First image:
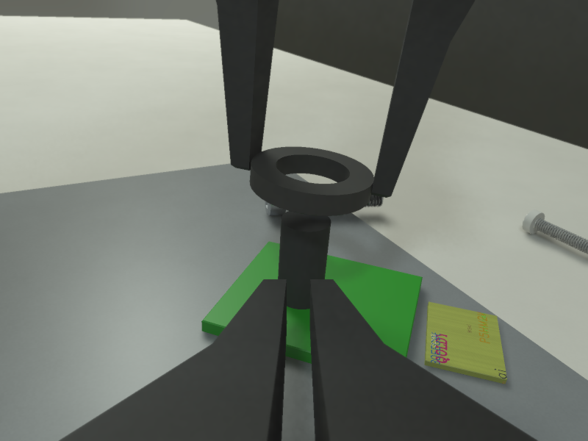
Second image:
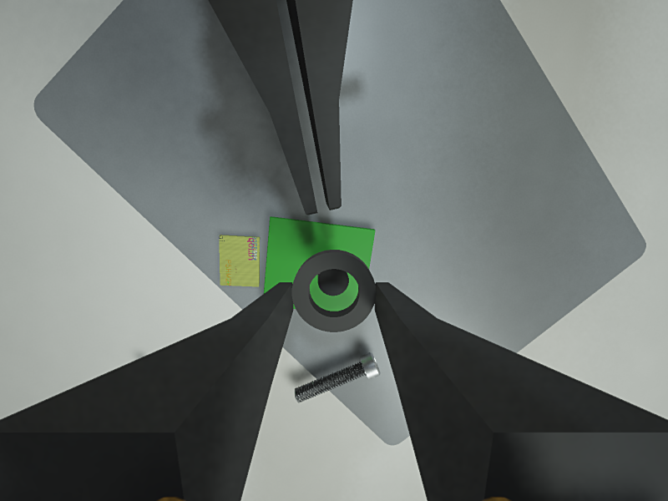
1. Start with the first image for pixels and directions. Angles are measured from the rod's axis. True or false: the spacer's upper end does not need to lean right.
true
